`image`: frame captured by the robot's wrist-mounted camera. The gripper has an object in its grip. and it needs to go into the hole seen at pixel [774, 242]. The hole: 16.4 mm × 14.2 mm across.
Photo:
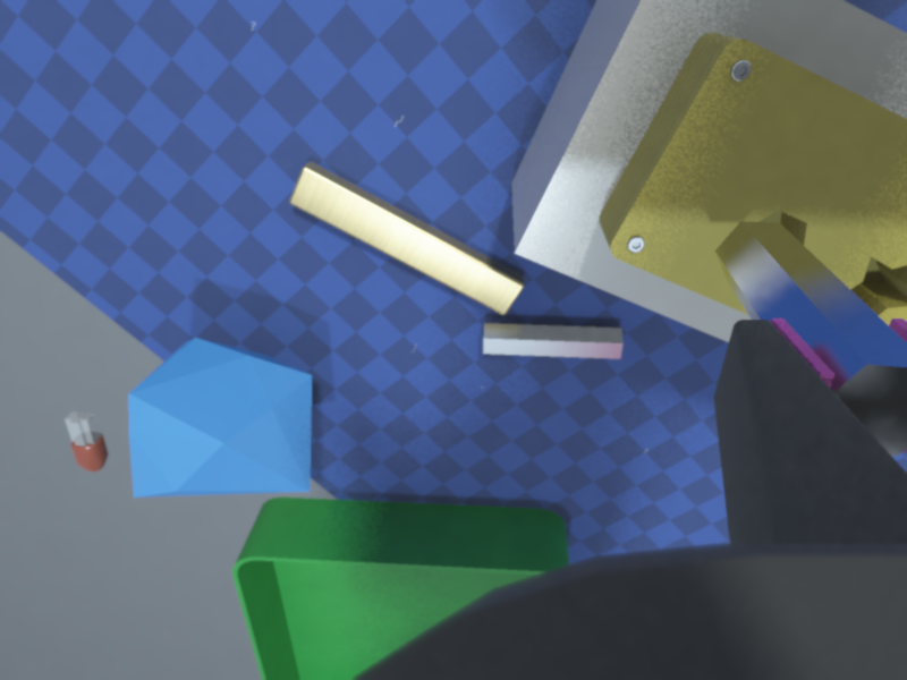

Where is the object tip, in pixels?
(752, 252)

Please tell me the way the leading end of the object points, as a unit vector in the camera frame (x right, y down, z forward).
[0.15, -0.47, 0.87]

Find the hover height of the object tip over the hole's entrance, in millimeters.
21.7 mm

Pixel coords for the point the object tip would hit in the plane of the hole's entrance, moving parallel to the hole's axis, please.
(721, 218)

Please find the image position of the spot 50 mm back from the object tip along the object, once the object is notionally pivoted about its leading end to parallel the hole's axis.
(877, 386)

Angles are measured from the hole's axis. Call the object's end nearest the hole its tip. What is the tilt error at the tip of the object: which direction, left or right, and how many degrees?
Right, 5°

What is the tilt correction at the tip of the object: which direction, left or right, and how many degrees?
Left, 5°

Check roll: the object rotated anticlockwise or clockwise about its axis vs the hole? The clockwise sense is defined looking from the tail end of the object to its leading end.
Anticlockwise

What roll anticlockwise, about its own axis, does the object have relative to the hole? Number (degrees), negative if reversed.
22

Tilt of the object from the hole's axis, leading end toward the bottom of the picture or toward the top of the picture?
Down

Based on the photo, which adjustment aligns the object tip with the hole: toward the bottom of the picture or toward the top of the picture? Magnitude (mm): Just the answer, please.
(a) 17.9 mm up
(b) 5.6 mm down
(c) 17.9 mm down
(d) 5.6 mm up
b

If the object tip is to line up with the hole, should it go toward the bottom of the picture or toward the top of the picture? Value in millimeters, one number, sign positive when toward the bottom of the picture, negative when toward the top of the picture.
5.6

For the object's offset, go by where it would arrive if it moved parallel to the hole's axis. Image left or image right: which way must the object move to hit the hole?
Image right

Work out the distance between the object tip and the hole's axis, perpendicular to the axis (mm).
15.0 mm

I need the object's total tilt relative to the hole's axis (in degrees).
5 degrees
